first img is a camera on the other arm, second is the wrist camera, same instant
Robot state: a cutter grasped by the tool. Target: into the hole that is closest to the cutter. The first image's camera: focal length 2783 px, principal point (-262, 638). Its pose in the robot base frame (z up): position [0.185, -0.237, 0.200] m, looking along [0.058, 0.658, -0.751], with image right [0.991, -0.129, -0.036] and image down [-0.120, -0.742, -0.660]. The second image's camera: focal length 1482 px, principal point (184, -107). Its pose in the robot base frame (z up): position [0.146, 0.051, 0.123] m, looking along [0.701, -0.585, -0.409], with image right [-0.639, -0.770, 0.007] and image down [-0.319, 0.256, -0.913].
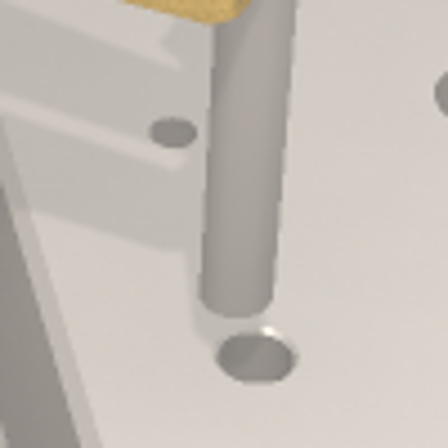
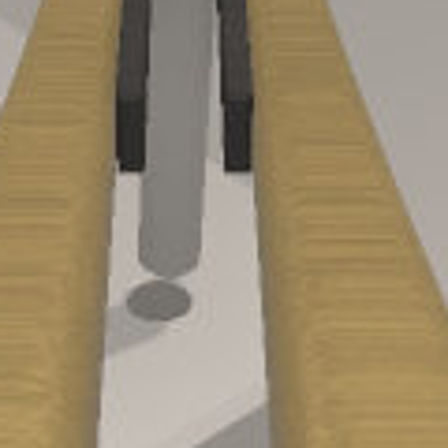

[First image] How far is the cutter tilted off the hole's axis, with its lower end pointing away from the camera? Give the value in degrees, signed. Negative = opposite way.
1

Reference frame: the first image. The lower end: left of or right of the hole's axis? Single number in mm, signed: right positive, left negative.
-2.7

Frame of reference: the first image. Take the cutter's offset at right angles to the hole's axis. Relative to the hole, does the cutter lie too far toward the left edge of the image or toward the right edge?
It lies too far toward the left edge.

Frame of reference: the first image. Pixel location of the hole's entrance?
(255, 354)

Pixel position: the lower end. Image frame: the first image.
(236, 298)

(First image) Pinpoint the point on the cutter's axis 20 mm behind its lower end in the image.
(246, 140)

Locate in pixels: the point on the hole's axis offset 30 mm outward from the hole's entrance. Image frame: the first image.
(289, 116)

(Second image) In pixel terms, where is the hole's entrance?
(159, 297)

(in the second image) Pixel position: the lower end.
(168, 261)

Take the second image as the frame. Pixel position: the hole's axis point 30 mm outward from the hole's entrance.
(159, 81)

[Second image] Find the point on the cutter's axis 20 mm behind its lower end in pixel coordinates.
(175, 118)

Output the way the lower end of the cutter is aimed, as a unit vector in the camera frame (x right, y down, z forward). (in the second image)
[-0.04, 0.90, 0.44]

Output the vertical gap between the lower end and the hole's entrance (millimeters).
7.3

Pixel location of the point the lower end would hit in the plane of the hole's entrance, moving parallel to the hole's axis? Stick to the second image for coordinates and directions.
(168, 311)

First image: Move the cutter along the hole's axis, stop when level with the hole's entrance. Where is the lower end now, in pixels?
(228, 353)

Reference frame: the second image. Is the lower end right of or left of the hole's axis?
right

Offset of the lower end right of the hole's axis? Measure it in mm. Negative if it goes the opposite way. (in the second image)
1.1
